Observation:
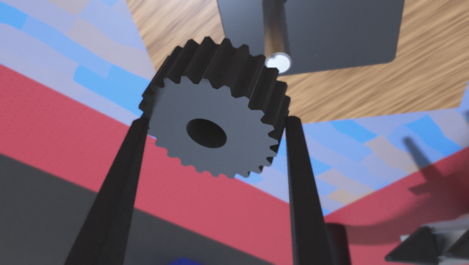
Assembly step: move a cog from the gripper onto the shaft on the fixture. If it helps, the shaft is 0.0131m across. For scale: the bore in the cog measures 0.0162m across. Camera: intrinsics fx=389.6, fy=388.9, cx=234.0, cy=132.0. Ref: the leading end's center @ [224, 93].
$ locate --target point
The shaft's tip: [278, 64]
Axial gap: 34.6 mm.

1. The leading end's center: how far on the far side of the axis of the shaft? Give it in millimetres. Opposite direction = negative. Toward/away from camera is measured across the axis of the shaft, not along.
-13.7
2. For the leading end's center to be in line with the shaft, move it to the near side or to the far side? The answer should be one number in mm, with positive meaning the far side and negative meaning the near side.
13.7
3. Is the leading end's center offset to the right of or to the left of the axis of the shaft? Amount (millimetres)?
24.5 mm left
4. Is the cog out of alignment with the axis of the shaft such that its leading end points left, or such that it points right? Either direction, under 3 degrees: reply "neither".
right
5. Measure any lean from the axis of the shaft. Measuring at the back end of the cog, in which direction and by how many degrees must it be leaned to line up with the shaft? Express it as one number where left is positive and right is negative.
-16°
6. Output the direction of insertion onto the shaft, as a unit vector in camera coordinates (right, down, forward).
[0.02, -0.75, 0.66]
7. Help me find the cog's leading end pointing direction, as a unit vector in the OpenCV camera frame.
[0.29, -0.72, 0.63]
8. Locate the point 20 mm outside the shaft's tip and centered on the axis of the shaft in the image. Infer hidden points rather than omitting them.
[281, 91]
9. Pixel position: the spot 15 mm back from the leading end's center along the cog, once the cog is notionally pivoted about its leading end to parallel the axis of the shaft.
[223, 120]
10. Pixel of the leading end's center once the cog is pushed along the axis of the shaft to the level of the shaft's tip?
[227, 43]
